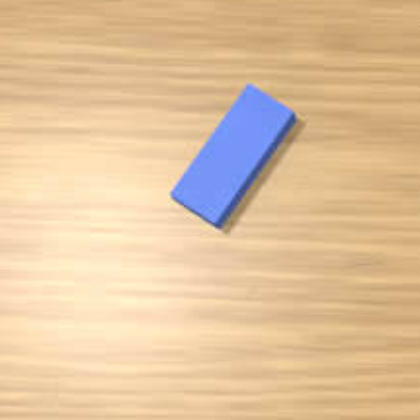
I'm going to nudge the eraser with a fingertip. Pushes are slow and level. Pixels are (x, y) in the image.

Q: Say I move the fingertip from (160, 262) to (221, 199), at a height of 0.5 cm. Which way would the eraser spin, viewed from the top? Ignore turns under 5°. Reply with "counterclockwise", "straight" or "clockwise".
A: counterclockwise
